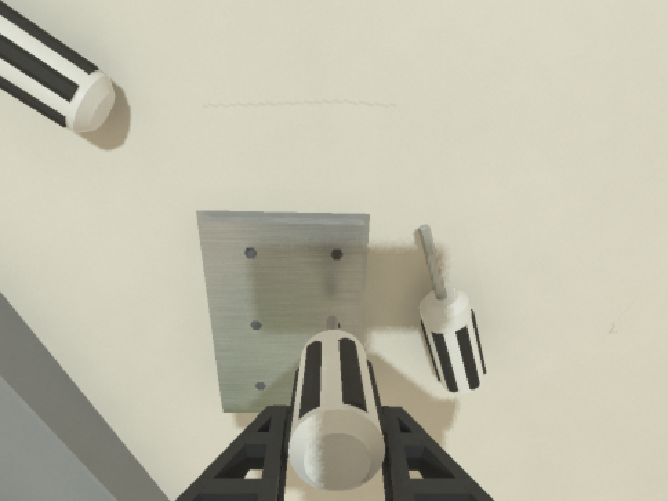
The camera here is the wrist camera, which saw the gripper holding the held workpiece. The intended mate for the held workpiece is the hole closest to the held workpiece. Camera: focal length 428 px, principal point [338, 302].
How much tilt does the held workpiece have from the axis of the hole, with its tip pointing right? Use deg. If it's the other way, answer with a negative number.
0
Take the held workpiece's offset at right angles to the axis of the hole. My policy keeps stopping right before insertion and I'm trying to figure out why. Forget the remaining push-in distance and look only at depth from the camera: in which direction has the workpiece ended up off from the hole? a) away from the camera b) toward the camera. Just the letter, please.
b
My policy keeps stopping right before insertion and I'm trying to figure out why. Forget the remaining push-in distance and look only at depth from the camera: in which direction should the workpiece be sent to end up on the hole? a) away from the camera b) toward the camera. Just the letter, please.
a
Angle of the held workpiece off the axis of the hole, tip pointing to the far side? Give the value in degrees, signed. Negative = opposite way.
11
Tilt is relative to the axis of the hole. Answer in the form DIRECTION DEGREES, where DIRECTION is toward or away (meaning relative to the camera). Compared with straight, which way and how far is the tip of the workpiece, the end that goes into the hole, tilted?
away 11
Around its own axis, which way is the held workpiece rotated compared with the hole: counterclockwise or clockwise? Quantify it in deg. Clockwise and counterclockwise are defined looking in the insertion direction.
Unclear from this view: probably between 18° clockwise and 18° counterclockwise. I'd look again from closer, or from another side.
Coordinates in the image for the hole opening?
[334, 326]
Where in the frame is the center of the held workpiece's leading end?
[332, 320]
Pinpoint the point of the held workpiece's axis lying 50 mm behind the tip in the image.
[334, 389]
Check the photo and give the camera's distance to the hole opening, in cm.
16.6 cm
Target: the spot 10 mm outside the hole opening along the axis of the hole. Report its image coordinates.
[335, 340]
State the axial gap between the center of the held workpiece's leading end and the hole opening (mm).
10.2 mm
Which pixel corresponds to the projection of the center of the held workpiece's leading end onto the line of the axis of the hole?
[335, 340]
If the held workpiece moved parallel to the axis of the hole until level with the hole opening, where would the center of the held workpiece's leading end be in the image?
[331, 306]
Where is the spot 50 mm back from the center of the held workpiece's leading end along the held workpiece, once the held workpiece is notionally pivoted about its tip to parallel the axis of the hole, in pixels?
[333, 421]
